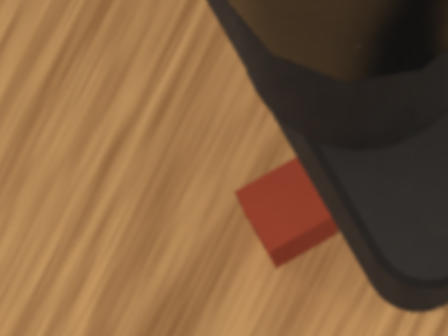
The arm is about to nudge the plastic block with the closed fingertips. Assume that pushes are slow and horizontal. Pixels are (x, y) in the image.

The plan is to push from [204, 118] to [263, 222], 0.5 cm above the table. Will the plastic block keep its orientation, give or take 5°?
No
